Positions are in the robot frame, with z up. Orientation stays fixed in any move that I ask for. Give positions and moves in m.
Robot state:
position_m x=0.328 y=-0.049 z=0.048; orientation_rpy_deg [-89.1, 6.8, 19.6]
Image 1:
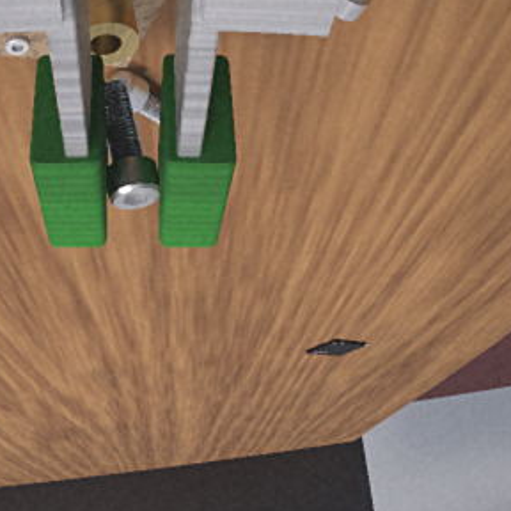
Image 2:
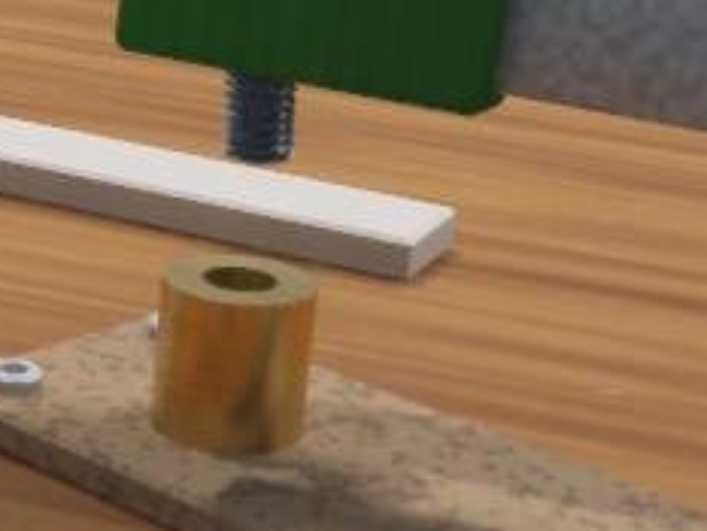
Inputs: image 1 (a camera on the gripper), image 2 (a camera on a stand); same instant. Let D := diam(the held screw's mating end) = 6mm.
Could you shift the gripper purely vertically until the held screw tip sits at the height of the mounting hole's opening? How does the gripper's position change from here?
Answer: x=0.000 y=0.000 z=-0.011
